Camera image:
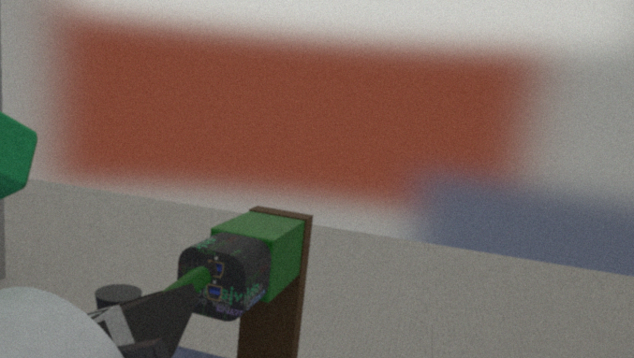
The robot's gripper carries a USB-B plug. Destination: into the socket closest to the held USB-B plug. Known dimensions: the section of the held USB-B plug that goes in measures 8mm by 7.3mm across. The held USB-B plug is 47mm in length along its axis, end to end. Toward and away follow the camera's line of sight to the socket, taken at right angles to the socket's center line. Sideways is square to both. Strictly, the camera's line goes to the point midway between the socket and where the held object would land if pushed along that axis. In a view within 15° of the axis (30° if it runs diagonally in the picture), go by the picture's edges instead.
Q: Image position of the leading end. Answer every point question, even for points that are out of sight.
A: [211, 268]
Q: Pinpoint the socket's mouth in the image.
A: [215, 269]
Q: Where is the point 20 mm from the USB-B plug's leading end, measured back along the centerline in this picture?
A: [194, 281]
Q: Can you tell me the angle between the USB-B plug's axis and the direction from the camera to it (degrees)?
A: 35.6°
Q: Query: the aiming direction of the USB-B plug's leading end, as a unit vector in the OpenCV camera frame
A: [0.37, -0.24, 0.90]
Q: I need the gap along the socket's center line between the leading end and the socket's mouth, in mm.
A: 3 mm
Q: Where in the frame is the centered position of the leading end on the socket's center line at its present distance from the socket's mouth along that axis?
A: [213, 270]
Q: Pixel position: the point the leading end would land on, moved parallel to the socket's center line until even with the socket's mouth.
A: [213, 266]
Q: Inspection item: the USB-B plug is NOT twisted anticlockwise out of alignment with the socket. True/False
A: False
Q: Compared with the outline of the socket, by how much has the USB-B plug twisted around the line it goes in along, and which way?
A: Anticlockwise, 28.8°.
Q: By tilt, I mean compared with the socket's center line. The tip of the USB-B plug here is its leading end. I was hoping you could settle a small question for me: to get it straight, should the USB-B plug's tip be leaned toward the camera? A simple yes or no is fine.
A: No
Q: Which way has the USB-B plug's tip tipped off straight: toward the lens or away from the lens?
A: Toward the lens, by 2.9°.
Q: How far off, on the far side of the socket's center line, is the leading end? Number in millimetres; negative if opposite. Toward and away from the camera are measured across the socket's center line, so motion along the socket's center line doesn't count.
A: 0
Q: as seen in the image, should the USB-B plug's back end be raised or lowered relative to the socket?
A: it should be raised.
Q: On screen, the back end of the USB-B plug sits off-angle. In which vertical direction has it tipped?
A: Down
